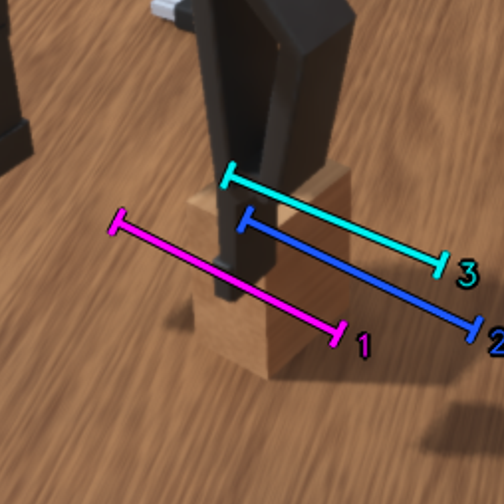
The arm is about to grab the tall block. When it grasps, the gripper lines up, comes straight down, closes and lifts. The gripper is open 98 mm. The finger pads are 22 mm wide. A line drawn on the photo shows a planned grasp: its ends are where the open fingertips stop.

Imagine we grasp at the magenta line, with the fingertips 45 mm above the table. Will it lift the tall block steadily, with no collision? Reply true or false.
true
